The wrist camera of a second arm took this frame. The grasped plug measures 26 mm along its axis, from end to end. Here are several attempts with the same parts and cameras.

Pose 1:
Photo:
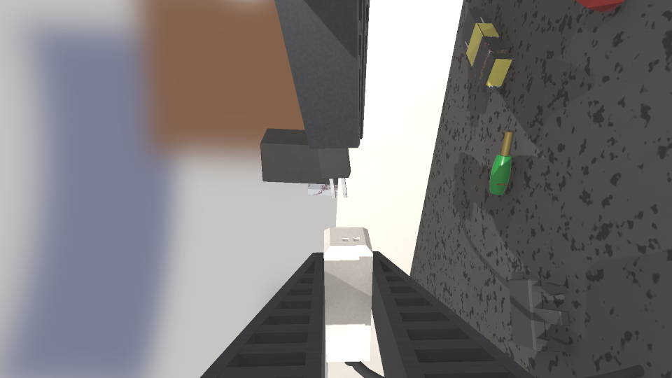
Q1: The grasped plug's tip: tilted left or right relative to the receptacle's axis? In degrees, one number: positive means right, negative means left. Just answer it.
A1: 7
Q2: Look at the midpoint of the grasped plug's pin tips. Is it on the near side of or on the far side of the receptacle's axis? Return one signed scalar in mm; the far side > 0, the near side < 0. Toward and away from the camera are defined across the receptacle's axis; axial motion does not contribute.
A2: -3.1
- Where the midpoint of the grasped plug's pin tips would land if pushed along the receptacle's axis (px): (340, 244)
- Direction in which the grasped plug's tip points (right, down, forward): [0.13, 0.92, 0.37]
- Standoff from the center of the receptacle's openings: 16.1 mm

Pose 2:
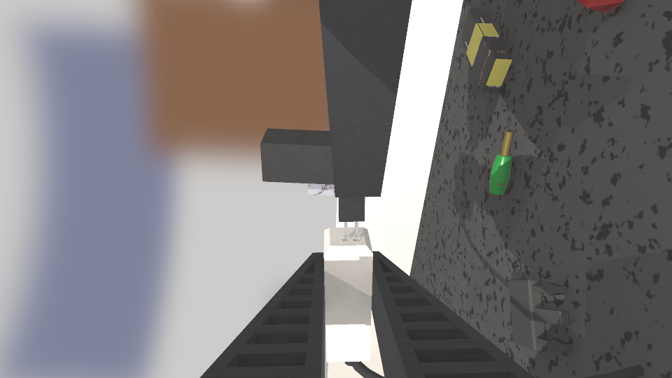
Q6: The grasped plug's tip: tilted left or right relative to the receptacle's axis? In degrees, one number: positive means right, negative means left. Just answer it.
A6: 0
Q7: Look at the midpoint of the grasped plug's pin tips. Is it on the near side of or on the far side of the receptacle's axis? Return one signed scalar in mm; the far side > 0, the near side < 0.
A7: 0.0
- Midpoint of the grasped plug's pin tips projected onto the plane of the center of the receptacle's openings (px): (351, 239)
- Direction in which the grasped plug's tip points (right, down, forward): [0.01, 0.93, 0.37]
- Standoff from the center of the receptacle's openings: 0.5 mm

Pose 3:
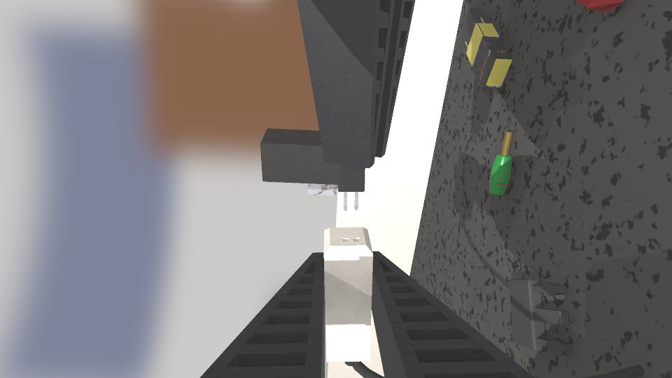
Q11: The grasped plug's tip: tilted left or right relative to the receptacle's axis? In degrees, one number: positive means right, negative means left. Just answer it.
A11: 0
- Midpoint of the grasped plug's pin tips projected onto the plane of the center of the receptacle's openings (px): (350, 239)
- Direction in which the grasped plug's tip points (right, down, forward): [0.01, 0.93, 0.37]
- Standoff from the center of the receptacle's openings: 10.6 mm

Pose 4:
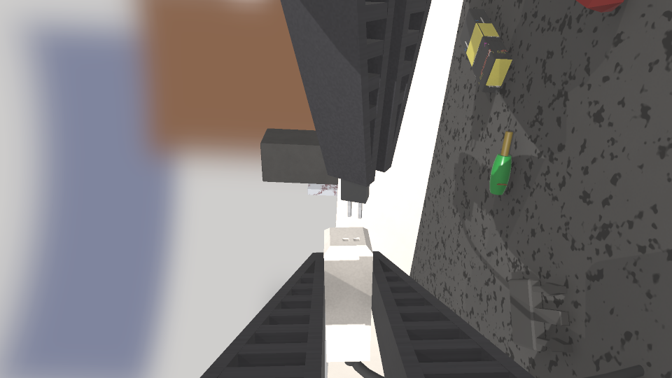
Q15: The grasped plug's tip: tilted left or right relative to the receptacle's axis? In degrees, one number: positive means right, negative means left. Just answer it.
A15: 0
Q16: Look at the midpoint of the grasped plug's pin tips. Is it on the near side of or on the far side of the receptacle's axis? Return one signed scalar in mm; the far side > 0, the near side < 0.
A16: 3.1
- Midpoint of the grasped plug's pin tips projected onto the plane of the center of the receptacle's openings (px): (354, 235)
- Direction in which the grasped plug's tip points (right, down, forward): [0.01, 0.87, 0.50]
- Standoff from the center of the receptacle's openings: 6.6 mm

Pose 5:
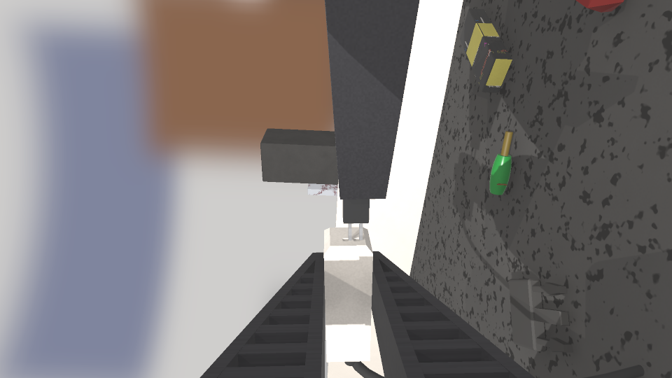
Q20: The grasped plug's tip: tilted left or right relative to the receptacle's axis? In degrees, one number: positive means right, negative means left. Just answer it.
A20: 0
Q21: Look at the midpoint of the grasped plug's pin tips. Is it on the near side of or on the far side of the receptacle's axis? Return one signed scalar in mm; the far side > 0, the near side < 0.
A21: -0.2
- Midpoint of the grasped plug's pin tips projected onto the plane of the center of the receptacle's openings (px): (355, 239)
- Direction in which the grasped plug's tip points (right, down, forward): [0.01, 0.92, 0.39]
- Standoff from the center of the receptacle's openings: 0.2 mm

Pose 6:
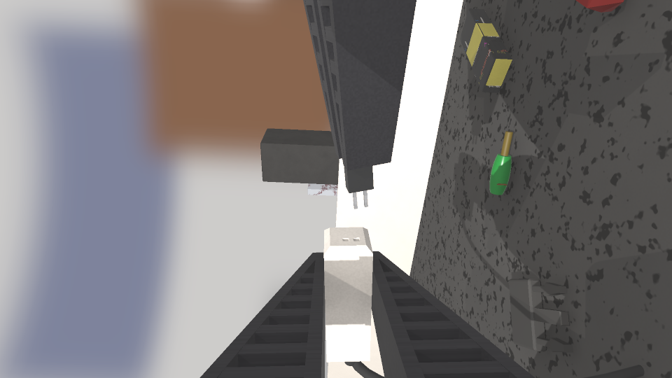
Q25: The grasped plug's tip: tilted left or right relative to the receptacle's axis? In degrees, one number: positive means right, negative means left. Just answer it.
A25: 4
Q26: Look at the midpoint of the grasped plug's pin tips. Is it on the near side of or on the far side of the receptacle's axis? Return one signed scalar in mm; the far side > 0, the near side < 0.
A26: 4.5
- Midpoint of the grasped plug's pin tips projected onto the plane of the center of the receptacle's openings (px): (360, 233)
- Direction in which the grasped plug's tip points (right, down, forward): [0.09, 0.88, 0.47]
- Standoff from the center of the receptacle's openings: 9.5 mm

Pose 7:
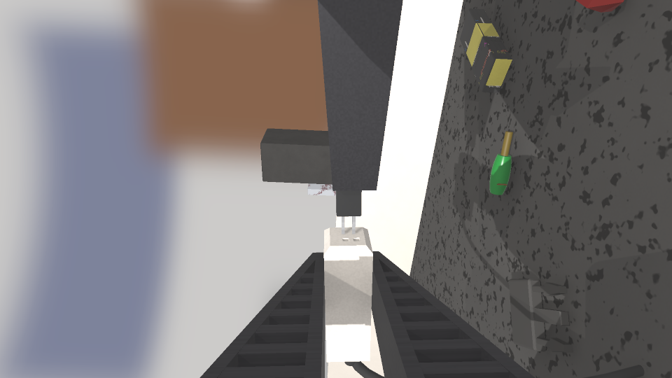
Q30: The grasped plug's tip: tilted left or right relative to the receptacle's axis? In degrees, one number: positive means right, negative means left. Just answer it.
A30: 0
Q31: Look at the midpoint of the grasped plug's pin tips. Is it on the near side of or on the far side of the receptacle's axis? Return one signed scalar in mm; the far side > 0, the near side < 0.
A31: 3.7
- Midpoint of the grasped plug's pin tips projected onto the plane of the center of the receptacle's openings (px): (348, 234)
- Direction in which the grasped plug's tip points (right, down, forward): [0.01, 0.95, 0.31]
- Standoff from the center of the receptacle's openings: 0.2 mm
